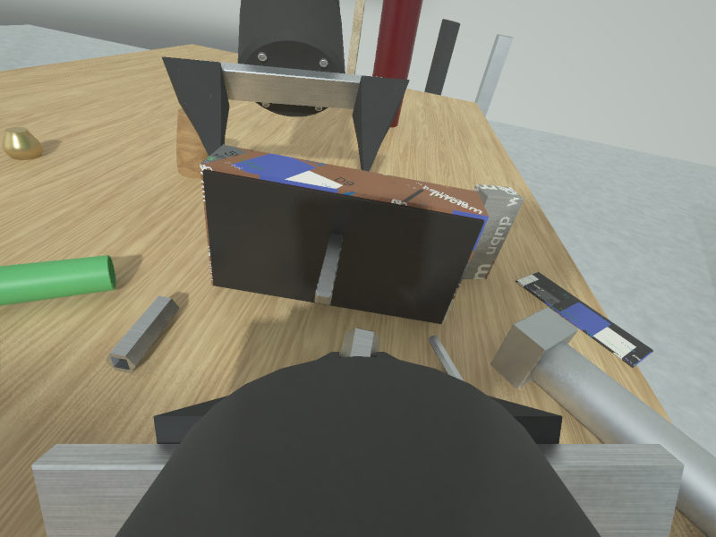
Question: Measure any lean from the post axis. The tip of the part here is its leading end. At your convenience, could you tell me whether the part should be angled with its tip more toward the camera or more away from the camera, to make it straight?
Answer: Away

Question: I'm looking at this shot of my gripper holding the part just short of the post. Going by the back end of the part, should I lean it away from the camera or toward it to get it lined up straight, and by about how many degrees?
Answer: Toward the camera, 18°

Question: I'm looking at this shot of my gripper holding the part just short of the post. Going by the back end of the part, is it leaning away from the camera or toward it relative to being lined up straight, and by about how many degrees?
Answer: Away from the camera, 18°

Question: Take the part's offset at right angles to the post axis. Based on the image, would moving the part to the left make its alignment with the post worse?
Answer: No

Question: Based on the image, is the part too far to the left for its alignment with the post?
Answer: No

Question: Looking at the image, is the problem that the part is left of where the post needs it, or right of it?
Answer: It's right of it.
